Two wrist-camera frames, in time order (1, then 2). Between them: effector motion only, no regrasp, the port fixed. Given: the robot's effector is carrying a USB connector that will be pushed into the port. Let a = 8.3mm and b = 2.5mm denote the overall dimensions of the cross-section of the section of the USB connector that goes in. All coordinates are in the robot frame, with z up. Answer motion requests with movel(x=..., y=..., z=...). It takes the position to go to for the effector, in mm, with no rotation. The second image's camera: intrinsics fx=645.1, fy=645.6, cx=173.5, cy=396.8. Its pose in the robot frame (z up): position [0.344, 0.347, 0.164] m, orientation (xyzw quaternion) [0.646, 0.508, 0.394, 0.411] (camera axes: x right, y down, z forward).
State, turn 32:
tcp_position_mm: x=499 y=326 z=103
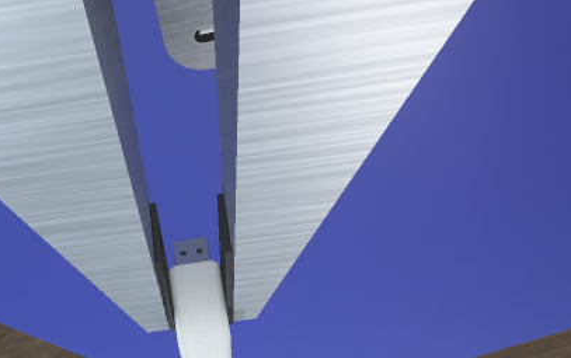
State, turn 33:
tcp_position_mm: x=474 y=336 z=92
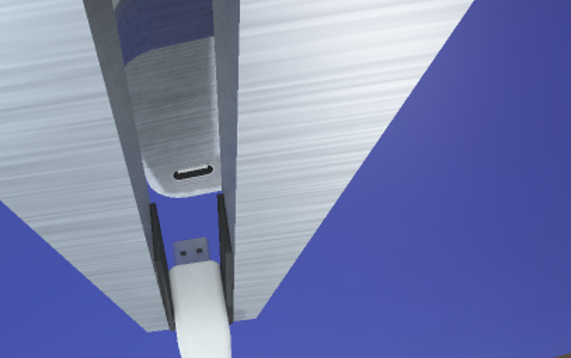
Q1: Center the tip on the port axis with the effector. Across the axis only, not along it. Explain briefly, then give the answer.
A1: Now at x=474 y=336 z=92
Move by x=-9 y=3 z=0
x: 474 - 9 = 465
y: 336 + 3 = 339
z: 92 + 0 = 92
=> movel(x=465, y=339, z=92)
